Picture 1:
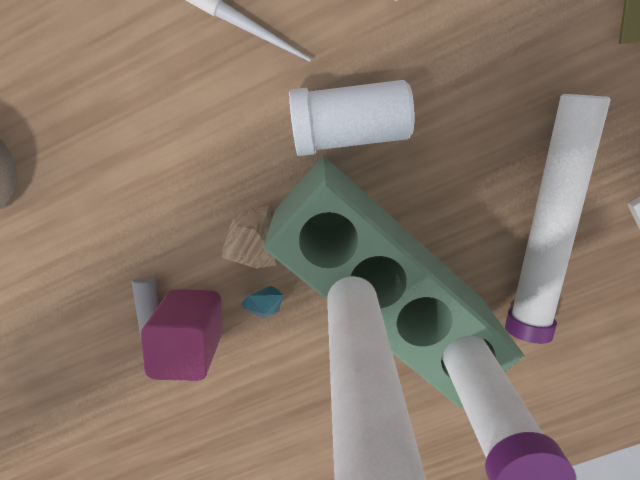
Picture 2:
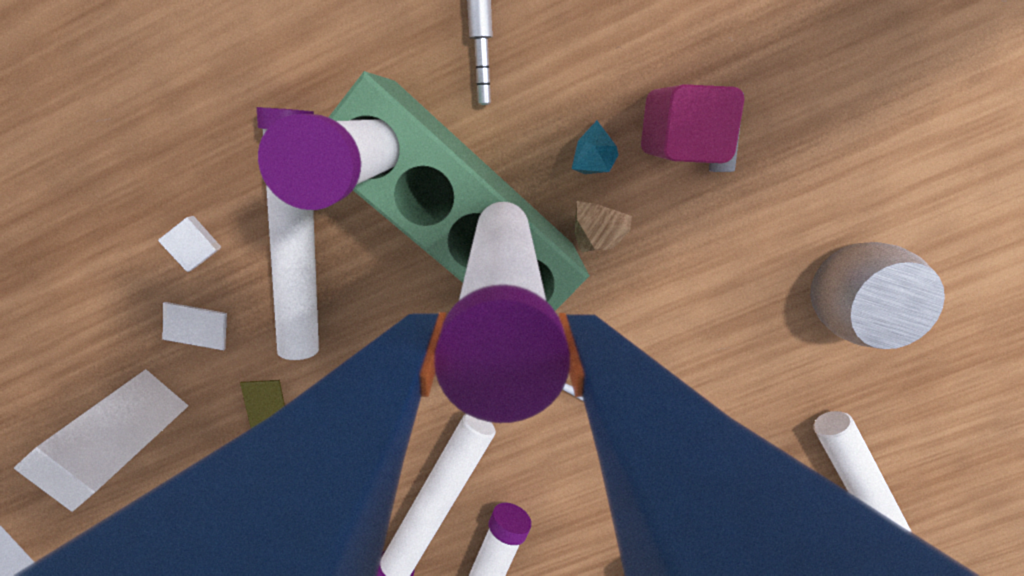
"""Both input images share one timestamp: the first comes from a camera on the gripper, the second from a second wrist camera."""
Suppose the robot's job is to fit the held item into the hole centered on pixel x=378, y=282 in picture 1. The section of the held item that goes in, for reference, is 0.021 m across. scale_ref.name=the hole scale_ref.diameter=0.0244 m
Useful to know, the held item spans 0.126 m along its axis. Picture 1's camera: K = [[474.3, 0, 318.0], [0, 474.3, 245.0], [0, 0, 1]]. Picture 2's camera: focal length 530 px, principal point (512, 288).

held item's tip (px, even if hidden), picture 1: (351, 298)
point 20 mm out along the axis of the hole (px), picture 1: (384, 304)
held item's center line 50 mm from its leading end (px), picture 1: (362, 365)
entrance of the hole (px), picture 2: (476, 241)
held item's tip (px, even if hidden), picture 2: (503, 226)
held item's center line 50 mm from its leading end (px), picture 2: (502, 258)
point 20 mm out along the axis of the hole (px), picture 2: (474, 253)
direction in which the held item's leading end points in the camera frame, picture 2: [-0.01, -0.31, 0.95]
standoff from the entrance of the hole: 1.1 mm
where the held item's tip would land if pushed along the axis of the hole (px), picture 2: (503, 226)
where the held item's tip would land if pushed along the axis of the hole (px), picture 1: (351, 297)

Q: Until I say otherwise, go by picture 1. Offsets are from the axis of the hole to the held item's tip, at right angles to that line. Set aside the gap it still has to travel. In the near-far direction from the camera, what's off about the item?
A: It's too far from the camera.

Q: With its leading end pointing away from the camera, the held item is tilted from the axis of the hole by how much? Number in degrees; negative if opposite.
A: 0.0

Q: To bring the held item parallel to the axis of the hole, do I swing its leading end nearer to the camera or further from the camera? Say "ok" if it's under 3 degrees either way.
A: ok

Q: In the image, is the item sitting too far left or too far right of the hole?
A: Left

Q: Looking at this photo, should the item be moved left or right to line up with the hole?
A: It should be moved right.

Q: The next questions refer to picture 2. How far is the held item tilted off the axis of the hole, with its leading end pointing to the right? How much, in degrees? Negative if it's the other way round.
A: 0.0
